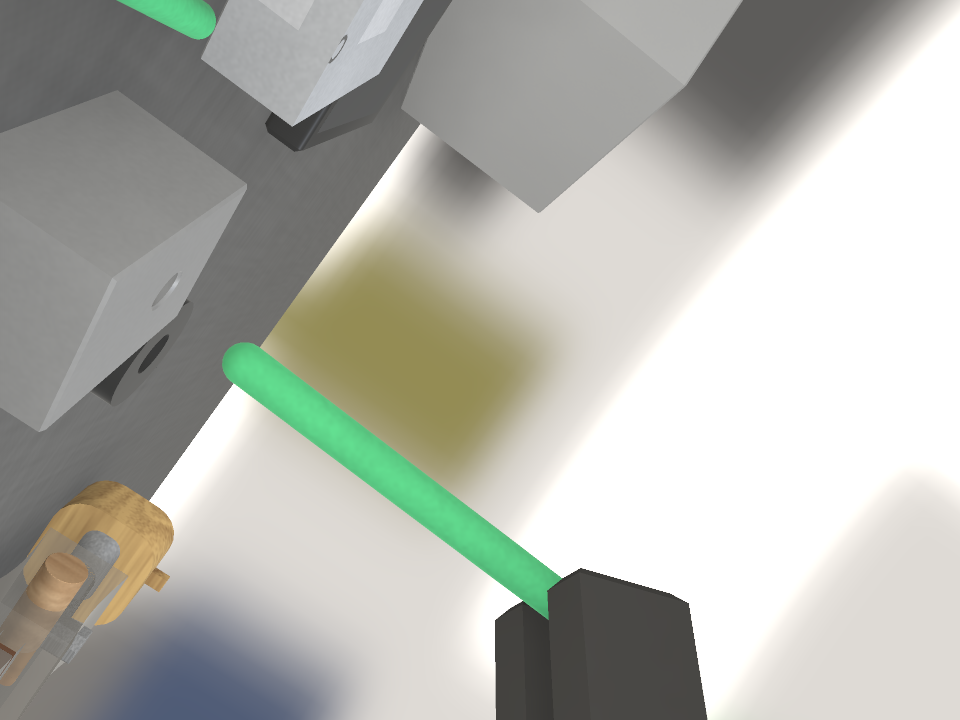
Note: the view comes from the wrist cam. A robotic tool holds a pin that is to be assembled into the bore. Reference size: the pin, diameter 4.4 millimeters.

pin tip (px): [227, 350]
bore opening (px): [166, 291]
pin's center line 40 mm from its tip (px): [536, 584]
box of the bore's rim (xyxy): [153, 273, 180, 308]
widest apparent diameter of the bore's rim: 43 px
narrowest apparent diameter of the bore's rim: 9 px
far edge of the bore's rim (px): [170, 293]
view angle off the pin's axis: 84°
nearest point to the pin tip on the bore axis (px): [246, 346]
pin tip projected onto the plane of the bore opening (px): [133, 286]
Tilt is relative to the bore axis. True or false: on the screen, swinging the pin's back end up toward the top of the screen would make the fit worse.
False
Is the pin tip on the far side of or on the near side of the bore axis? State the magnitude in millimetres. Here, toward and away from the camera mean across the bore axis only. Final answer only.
near side, 13.9 mm
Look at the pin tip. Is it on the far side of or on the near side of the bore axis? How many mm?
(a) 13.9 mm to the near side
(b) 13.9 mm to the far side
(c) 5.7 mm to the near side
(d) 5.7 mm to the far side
a
